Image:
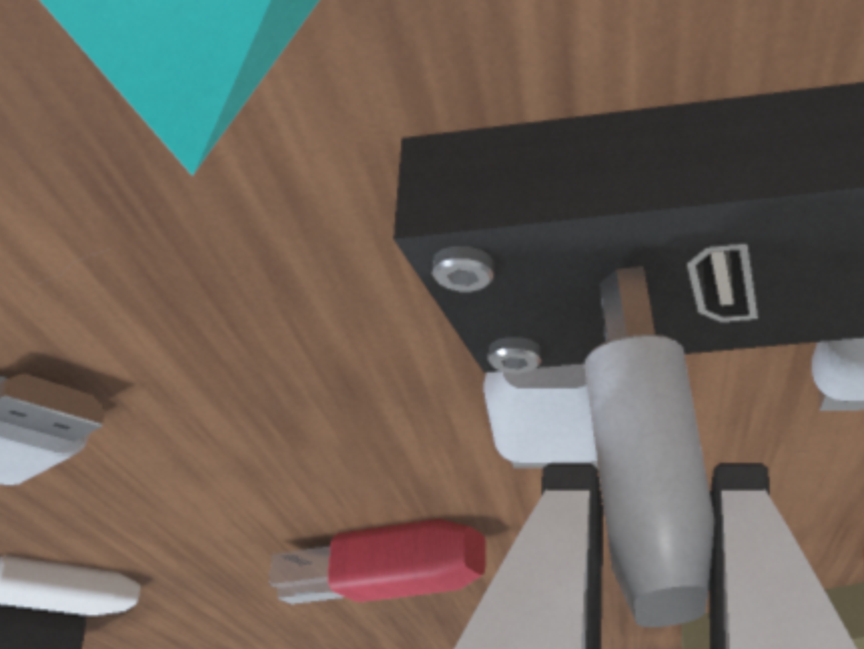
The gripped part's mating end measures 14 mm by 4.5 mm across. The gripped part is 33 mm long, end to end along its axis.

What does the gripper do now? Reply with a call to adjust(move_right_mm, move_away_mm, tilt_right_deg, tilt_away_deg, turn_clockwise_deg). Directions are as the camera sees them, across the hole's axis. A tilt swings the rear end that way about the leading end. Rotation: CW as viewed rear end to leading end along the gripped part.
adjust(10.8, 1.9, -7, 2, -9)
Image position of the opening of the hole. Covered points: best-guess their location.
(722, 285)
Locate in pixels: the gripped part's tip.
(622, 303)
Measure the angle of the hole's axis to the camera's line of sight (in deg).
60
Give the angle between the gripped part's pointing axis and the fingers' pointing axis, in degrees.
9
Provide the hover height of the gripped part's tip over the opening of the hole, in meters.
0.0028
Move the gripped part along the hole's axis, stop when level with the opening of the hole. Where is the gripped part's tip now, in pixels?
(622, 280)
